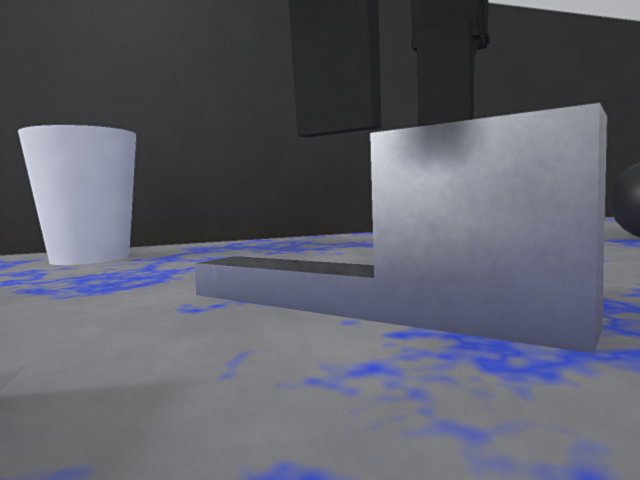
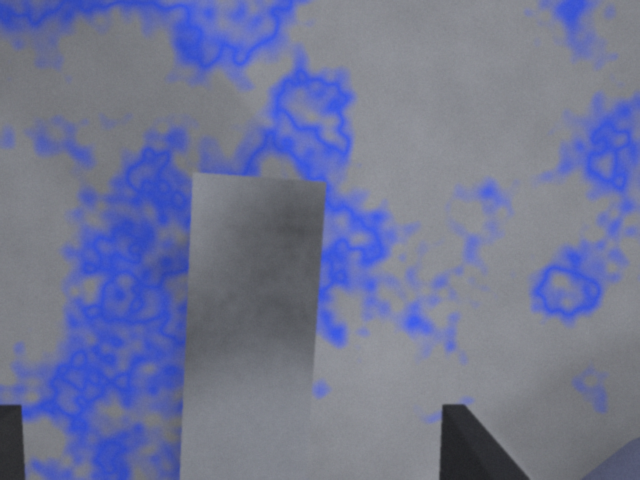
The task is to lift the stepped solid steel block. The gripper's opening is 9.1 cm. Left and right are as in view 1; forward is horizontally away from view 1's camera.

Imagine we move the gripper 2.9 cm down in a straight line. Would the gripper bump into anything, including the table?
No.
